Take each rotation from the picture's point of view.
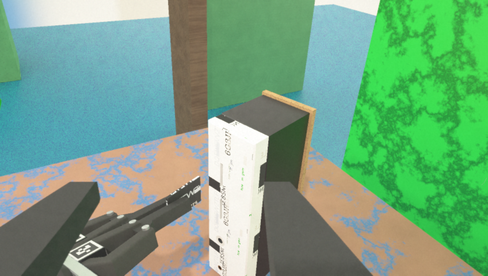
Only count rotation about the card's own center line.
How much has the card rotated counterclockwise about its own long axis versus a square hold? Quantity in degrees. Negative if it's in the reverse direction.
-21
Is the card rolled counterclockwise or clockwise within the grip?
clockwise
